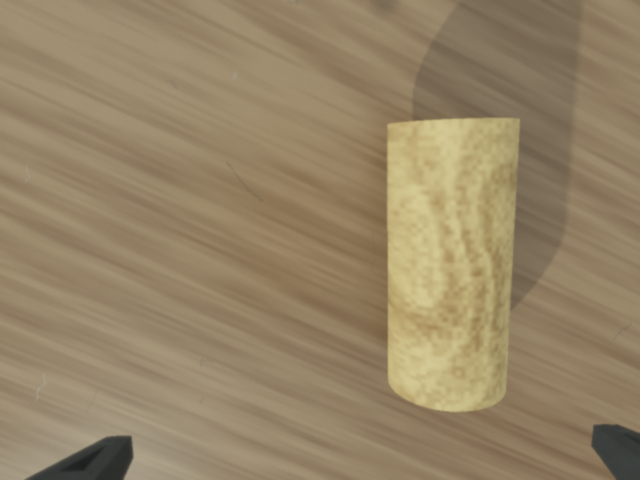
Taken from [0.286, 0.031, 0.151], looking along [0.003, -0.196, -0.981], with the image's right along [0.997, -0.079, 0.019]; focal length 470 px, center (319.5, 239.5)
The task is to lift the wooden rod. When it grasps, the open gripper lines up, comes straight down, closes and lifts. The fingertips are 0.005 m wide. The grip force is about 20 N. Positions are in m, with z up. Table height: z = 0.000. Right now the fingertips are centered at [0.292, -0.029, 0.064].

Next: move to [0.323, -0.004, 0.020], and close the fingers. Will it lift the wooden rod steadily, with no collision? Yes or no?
Yes
